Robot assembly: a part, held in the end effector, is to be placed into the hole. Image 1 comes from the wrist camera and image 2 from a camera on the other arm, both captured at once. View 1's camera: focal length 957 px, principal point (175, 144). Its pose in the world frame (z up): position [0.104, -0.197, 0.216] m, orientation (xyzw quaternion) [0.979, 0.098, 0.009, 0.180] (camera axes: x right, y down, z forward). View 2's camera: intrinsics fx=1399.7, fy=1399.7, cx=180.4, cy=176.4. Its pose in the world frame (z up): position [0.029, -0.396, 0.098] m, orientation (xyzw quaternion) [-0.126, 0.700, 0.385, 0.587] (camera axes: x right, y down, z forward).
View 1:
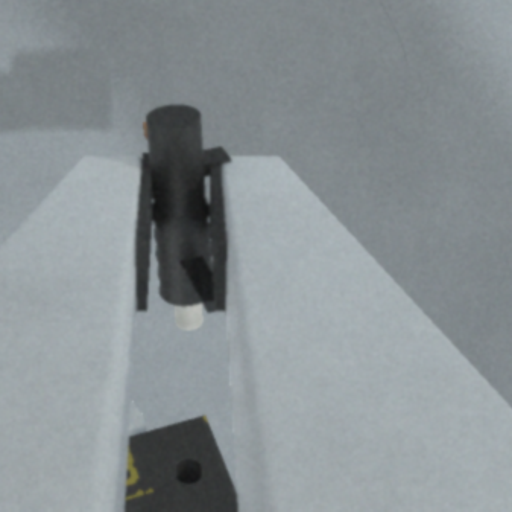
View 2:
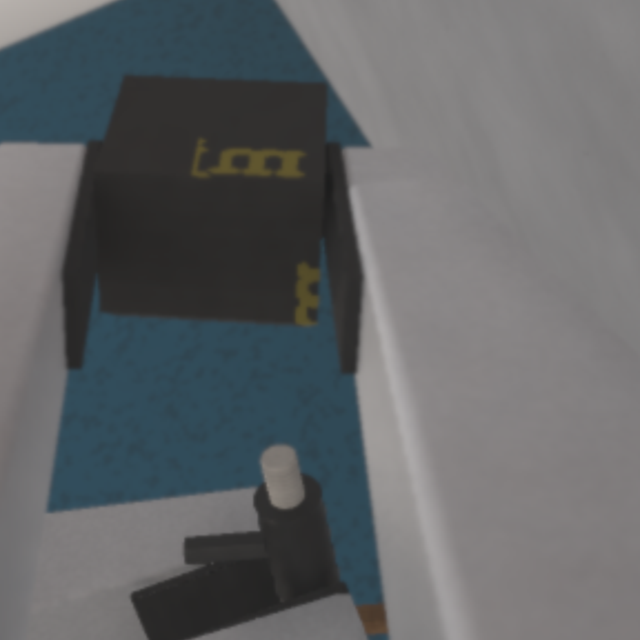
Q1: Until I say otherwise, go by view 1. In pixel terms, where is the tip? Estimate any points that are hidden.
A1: (189, 322)
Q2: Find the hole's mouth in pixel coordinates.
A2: (188, 471)
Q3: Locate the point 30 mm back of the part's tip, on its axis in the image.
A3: (174, 134)
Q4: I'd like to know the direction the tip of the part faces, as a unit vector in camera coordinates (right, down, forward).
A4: [0.07, 0.88, 0.48]
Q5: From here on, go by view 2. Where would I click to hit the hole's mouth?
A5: (221, 252)
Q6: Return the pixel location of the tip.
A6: (278, 456)
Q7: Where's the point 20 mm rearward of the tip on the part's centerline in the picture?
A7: (309, 588)
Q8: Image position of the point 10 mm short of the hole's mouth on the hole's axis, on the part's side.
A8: (220, 335)
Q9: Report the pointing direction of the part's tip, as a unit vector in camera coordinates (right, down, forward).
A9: [-0.21, -0.86, -0.47]
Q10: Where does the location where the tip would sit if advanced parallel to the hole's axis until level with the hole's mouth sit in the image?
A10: (286, 244)
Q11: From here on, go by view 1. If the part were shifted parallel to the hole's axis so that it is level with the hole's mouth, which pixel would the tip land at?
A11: (188, 433)
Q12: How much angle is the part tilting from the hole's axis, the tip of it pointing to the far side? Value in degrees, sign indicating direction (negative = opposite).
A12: -11
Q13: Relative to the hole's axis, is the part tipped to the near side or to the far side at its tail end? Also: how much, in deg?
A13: Far side, 11 deg
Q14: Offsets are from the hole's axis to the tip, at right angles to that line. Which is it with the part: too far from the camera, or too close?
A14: Too far from the camera, 7 mm.
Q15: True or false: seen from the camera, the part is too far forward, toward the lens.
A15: False
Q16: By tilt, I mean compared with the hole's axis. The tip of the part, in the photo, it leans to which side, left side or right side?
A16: right
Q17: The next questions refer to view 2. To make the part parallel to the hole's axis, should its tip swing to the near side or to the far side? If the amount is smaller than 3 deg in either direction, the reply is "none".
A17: none
